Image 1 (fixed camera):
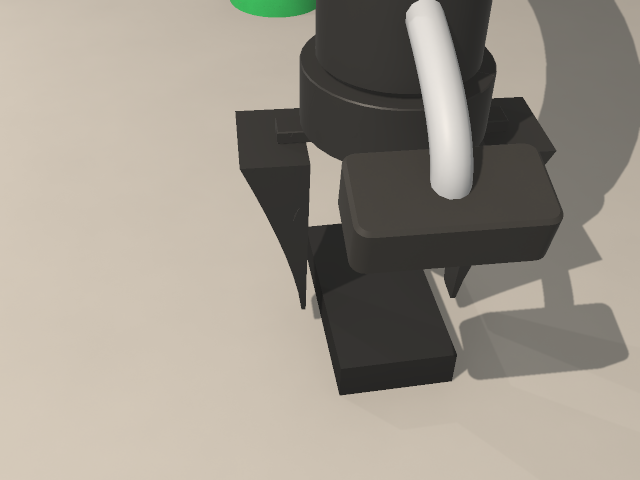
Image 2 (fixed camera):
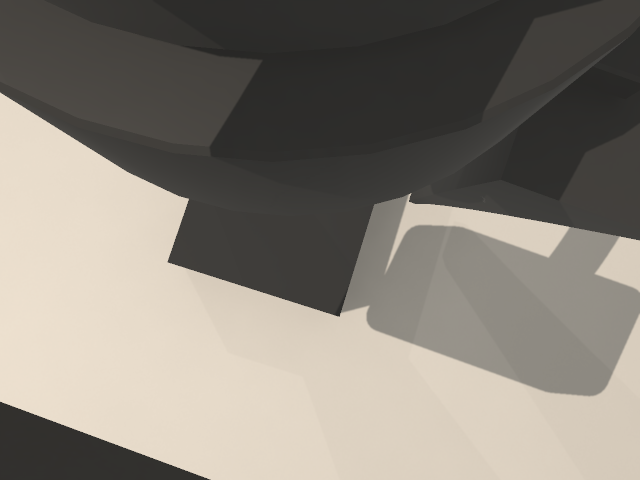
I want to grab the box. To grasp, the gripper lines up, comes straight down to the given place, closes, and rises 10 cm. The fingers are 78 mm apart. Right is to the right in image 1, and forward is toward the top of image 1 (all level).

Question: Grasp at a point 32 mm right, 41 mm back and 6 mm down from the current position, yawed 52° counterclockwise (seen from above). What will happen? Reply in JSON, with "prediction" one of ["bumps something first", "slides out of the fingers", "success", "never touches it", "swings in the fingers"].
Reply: {"prediction": "slides out of the fingers"}
